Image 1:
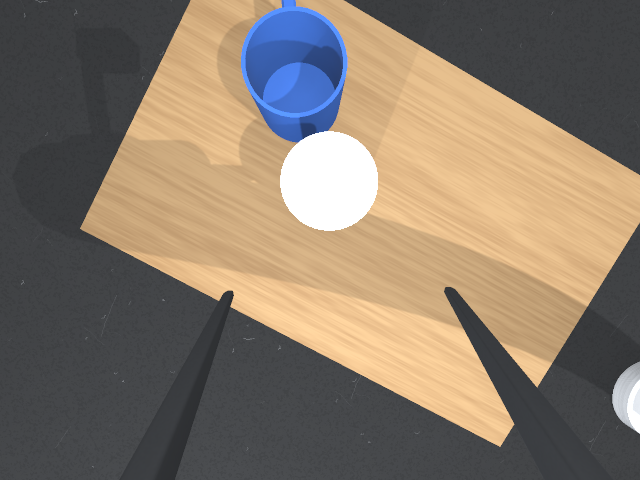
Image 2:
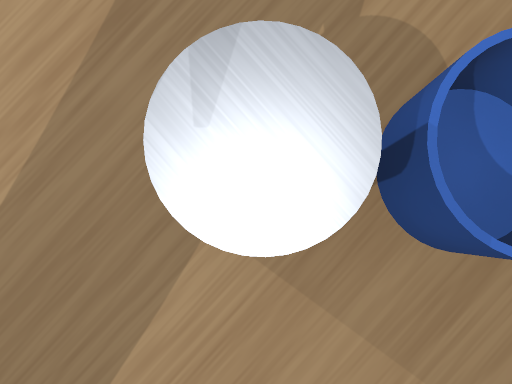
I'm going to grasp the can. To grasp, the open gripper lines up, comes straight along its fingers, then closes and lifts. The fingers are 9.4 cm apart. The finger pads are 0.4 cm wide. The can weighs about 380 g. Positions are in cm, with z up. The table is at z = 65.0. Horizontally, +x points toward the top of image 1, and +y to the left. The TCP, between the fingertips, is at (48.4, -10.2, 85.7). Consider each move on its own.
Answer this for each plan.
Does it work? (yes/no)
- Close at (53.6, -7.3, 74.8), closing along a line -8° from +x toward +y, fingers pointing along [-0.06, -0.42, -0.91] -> no
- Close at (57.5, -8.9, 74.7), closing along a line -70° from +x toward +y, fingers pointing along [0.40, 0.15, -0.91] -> no
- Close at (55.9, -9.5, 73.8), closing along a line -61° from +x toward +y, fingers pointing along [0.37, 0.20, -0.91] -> yes
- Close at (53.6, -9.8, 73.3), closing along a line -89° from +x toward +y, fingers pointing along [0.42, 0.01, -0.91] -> yes
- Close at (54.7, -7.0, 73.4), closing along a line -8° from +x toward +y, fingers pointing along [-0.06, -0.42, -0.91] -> no
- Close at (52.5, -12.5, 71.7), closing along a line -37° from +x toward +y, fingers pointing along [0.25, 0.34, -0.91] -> no
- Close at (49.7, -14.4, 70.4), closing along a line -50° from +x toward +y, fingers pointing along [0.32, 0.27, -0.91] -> no
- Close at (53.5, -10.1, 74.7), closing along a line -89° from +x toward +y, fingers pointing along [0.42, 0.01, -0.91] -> yes
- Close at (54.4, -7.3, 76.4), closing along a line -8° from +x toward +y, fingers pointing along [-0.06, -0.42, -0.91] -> no
